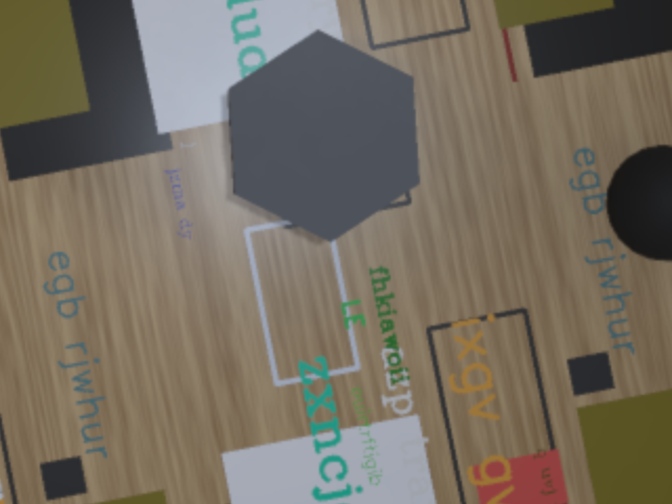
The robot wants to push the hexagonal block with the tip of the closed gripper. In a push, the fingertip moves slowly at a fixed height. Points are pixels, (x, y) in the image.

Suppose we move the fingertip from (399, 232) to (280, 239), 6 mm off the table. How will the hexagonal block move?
It slides, and turns clockwise by about 20° (seen from above).
